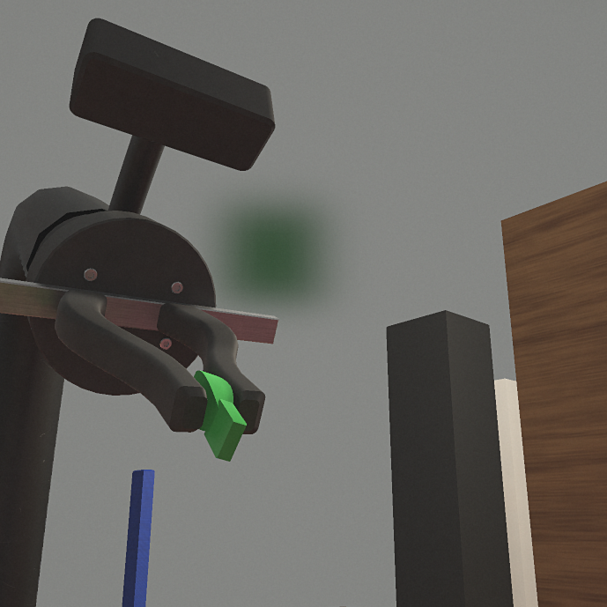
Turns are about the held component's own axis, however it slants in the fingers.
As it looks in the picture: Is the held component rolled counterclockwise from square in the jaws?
No
